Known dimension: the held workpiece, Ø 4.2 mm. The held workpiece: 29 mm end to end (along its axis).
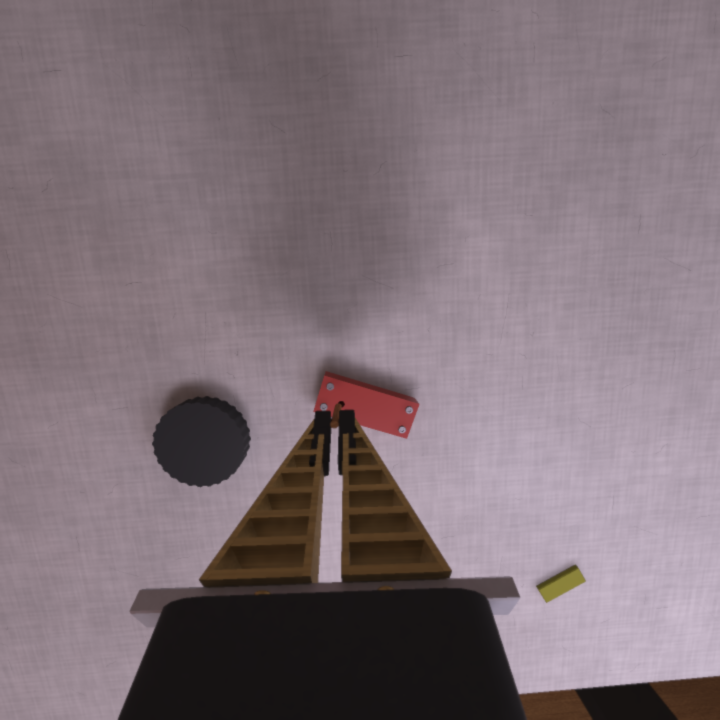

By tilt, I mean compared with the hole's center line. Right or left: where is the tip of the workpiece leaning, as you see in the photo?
right
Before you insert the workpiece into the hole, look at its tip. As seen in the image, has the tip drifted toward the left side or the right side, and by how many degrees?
The right side, 3 degrees
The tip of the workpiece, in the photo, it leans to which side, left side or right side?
right
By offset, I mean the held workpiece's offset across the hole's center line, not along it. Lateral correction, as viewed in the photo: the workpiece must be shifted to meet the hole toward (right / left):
Right
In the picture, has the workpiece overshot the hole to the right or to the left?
It has overshot to the left.
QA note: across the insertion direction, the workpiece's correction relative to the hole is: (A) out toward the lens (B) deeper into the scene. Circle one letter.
B
